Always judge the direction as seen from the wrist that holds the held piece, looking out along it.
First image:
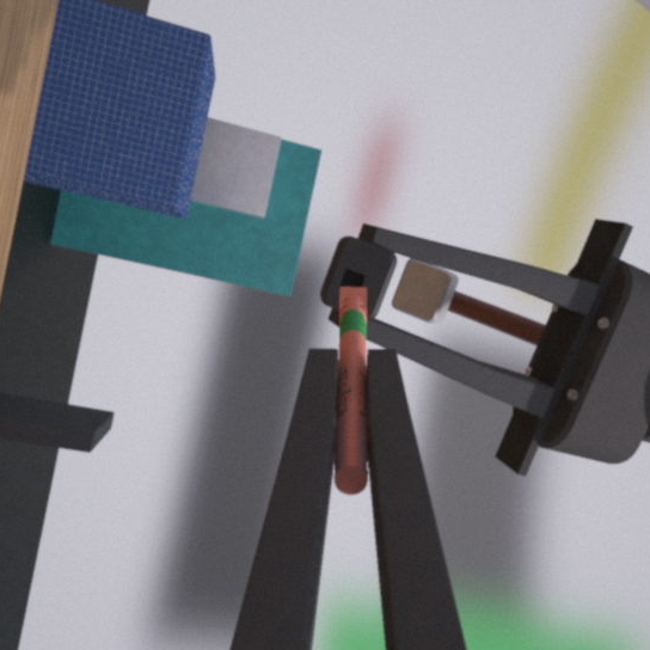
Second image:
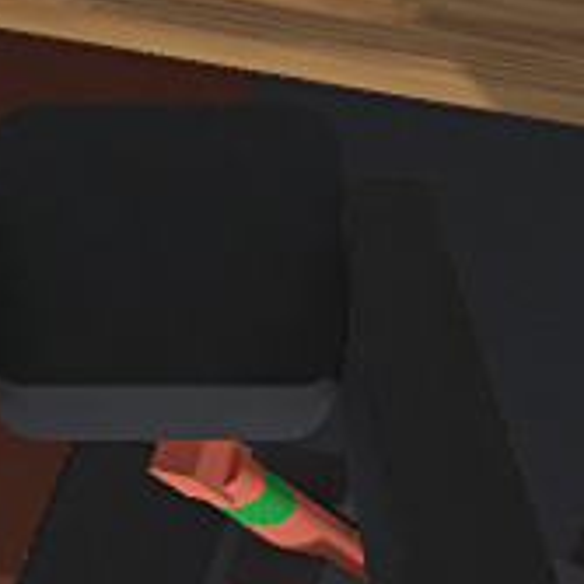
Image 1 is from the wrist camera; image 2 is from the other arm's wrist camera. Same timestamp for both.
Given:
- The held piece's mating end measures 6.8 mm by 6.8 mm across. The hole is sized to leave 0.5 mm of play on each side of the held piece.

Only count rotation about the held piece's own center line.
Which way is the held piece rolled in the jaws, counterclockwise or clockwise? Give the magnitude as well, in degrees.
0.0 degrees

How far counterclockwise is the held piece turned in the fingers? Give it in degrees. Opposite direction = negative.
0.0

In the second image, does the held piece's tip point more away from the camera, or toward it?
Toward
